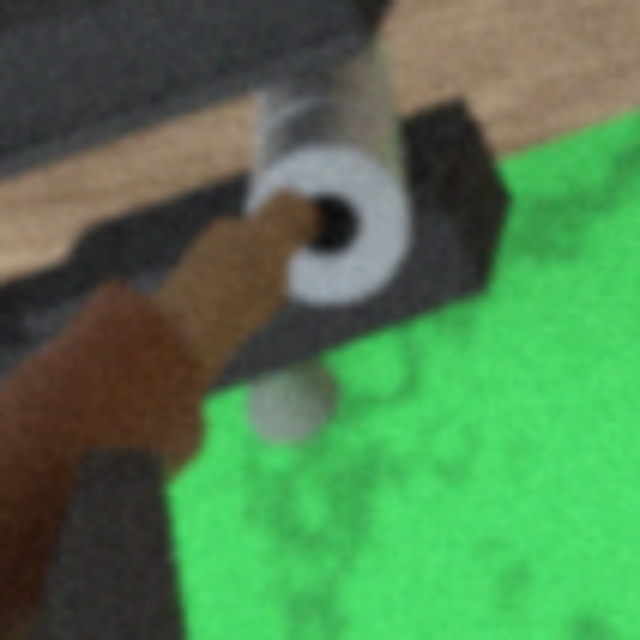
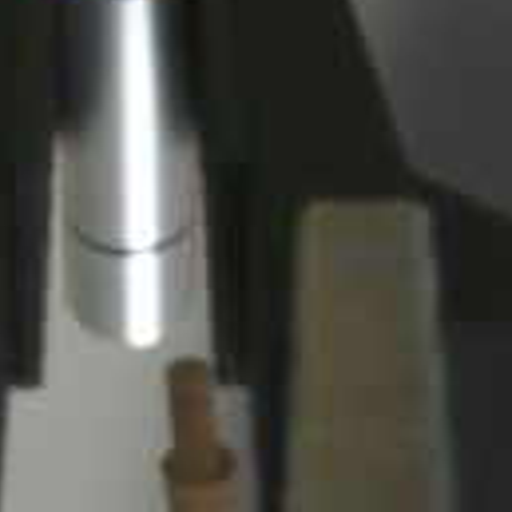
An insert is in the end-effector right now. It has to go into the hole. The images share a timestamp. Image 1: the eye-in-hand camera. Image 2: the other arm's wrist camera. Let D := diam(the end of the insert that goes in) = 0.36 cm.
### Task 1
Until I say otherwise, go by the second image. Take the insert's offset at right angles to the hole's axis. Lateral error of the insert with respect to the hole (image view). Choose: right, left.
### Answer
Right

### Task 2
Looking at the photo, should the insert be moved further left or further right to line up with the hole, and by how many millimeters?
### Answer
Further left, 4.3 mm

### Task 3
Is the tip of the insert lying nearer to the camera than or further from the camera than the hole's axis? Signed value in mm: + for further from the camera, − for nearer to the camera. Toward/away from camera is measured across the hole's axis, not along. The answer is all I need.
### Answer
-0.6

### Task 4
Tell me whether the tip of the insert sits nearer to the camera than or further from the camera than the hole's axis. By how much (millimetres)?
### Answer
Nearer, 0.6 mm

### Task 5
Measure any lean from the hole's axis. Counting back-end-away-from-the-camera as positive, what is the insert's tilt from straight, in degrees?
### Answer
-18 degrees

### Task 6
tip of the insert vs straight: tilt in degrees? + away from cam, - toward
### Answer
+18°
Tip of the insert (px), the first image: (289, 215)
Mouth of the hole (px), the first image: (328, 225)
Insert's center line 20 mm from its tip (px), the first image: (156, 364)
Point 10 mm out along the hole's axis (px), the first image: (329, 286)
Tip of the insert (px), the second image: (187, 369)
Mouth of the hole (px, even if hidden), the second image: (130, 288)
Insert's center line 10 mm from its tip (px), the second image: (200, 484)
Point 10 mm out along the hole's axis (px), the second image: (132, 377)
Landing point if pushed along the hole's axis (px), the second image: (187, 294)
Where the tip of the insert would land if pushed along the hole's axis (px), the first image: (291, 168)
